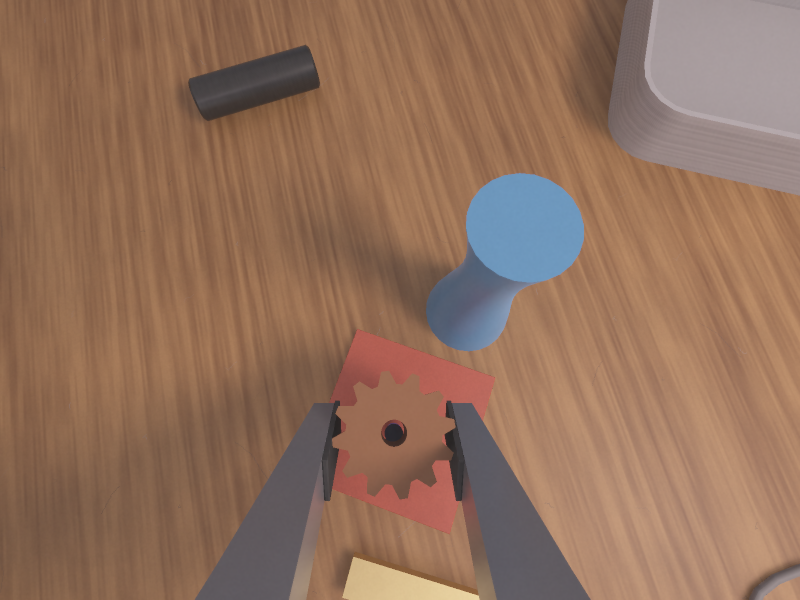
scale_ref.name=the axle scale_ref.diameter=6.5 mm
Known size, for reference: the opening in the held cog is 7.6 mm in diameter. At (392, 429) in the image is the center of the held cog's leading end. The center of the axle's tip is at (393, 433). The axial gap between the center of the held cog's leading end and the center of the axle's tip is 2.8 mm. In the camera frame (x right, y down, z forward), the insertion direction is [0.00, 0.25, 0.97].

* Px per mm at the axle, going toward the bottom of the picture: 3.0
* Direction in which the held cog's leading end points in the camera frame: [-0.03, 0.23, 0.97]
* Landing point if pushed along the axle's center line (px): (392, 429)
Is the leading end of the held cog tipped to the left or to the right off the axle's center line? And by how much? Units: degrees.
Left, 1 degree
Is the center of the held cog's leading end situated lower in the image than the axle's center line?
No
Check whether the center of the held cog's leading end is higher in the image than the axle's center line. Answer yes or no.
Yes
